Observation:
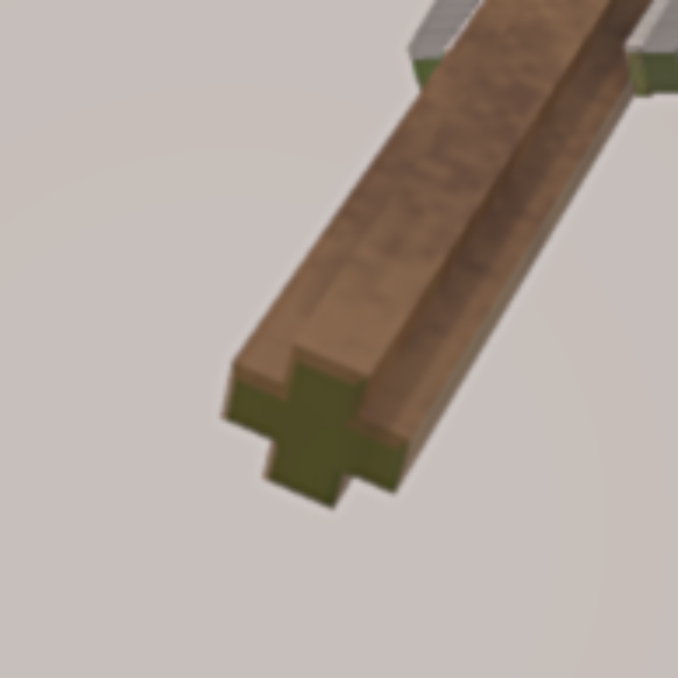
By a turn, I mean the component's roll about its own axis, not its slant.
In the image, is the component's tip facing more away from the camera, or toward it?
Toward
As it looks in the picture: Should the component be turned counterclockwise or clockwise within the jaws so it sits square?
Counterclockwise
